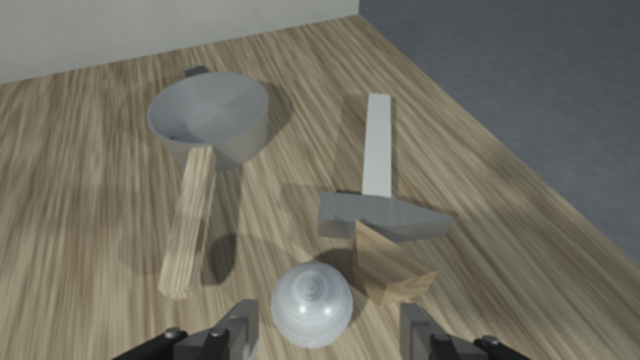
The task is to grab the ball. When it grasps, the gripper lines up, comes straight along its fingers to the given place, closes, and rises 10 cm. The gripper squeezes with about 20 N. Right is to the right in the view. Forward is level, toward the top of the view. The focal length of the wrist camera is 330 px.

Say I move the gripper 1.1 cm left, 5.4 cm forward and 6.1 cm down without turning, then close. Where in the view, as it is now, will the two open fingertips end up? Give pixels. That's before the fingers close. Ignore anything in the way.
(266, 269) and (354, 271)

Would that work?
No.
